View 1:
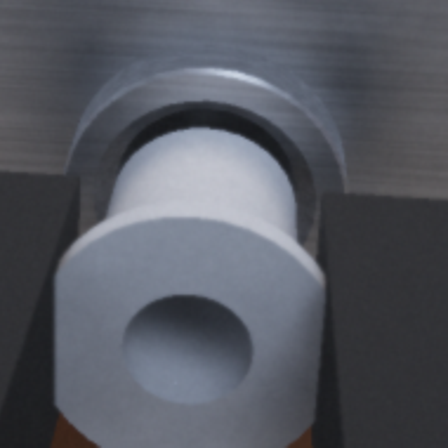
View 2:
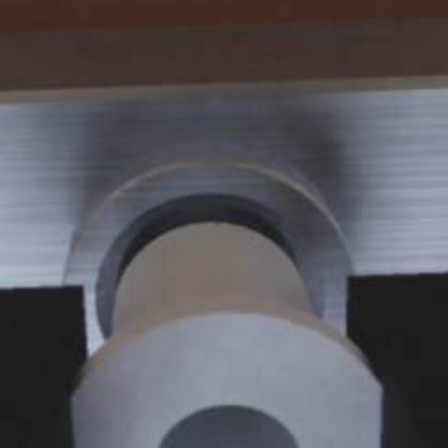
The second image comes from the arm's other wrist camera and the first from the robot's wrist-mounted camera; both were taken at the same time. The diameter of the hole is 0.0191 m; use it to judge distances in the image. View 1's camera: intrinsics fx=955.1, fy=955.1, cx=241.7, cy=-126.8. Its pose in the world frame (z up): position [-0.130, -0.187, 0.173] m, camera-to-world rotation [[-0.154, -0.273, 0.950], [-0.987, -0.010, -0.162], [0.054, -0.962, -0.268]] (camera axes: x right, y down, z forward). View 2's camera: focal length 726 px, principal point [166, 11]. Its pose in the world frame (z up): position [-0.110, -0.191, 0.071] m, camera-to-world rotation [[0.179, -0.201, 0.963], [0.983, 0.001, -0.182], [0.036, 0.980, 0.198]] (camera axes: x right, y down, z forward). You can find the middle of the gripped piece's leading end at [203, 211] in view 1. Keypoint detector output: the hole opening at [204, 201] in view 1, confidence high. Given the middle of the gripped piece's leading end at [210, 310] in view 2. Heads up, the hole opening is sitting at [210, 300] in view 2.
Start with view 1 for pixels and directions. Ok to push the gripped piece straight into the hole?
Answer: Yes. It's lined up and straight, so slide it straight in.
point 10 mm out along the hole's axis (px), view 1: [196, 265]
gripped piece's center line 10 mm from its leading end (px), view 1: [195, 277]
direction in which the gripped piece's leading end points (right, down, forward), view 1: [0.03, -0.26, 0.96]
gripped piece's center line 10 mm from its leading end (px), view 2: [218, 382]
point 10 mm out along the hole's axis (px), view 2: [217, 368]
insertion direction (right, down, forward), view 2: [-0.01, -0.20, 0.98]
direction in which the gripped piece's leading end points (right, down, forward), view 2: [-0.01, -0.20, 0.98]
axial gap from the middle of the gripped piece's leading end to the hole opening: 1.8 mm
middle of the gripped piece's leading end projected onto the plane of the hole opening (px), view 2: [209, 300]
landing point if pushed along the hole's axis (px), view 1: [204, 201]
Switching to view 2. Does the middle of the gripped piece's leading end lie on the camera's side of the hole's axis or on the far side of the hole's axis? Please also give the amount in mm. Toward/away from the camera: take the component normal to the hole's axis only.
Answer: 0.0 mm
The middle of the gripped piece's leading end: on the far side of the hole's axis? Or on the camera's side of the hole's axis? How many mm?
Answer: 0.0 mm
